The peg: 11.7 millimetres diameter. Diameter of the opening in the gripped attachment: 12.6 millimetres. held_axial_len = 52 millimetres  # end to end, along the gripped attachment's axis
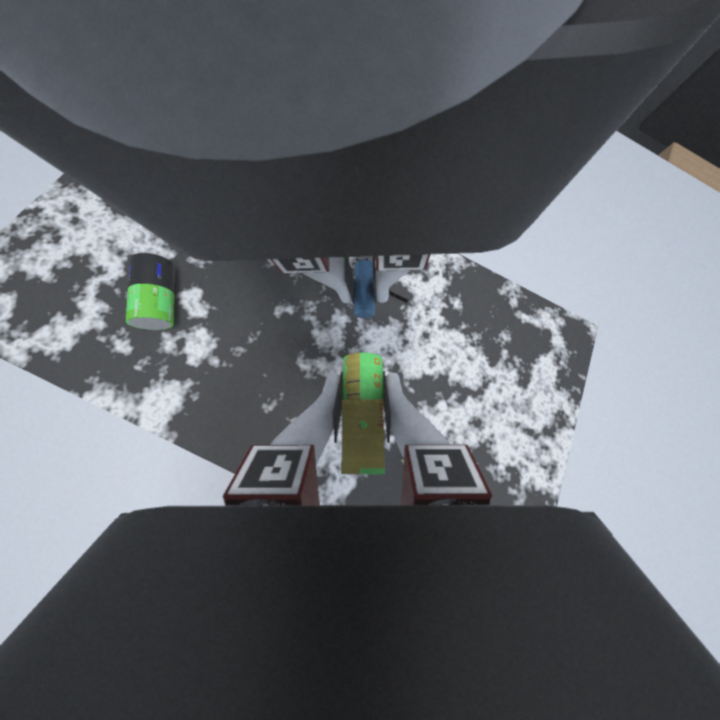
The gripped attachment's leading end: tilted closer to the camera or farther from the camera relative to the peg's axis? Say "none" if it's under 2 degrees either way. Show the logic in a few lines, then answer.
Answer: If it were straight, the gripped attachment would be seen about 77° from end-on
It's seen about 71° from end-on
Its back end leans 77 - 71 = 6° closer to the camera, so its leading end points farther from the camera
=> farther
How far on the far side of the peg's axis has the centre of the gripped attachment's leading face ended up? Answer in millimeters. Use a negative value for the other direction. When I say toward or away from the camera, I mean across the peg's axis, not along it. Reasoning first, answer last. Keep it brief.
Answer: Leading end at (362,359), peg at (364,315)
Gap along the axis ≈ 26.4 mm
Pushed straight on, it lands at (363,309)
Its miss has a component of 5.9 px closer to the camera
Scale that way ≈ 0.71 px/mm
Offset = 5.9 / 0.71 = 8.3 mm
=> -8.3
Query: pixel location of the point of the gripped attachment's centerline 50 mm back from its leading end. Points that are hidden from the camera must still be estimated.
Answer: (363,467)
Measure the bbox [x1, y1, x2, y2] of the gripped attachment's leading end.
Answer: [343, 352, 382, 365]
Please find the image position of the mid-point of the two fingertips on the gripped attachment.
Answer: (363,383)
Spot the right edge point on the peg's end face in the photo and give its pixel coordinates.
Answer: (372,315)
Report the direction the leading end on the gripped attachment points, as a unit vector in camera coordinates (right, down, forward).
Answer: [-0.01, -0.94, 0.35]
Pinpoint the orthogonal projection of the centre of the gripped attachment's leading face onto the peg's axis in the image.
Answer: (364,362)
